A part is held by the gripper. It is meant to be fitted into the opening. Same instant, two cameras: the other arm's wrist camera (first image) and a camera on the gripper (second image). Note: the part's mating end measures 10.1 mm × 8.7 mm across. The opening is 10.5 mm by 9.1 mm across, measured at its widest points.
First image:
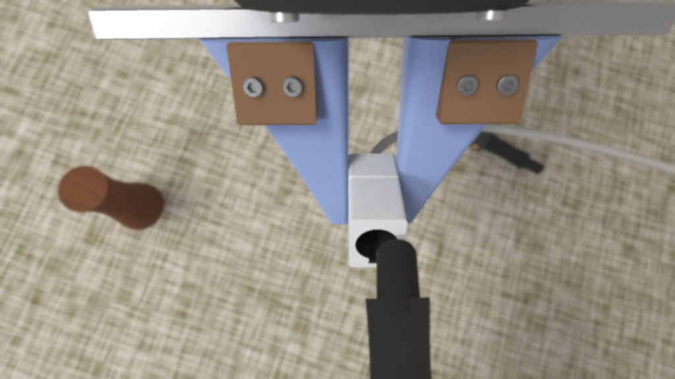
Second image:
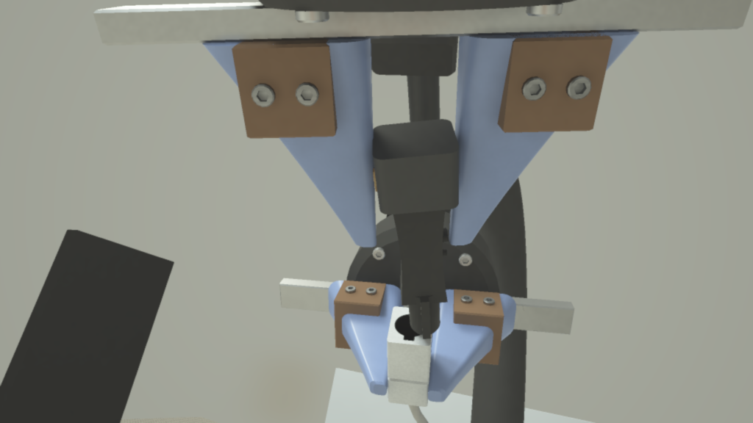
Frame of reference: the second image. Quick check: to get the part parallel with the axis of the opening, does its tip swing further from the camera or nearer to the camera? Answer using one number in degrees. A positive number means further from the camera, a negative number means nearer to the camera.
-9
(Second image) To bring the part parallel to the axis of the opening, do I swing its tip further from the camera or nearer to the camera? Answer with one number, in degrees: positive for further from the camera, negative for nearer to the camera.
-9
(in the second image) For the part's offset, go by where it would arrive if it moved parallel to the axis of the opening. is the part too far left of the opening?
no
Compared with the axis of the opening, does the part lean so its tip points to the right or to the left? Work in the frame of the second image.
right
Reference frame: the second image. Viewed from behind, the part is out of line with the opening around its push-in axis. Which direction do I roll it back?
Clockwise
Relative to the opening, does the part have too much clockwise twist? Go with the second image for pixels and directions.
No.
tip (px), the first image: (396,248)
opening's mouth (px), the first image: (376,244)
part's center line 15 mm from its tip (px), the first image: (398,313)
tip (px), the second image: (425,324)
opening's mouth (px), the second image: (410,325)
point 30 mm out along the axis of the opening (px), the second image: (412,239)
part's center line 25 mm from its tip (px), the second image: (421,263)
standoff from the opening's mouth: 1.0 mm
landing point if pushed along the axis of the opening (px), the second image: (425,327)
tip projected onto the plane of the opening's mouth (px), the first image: (395,245)
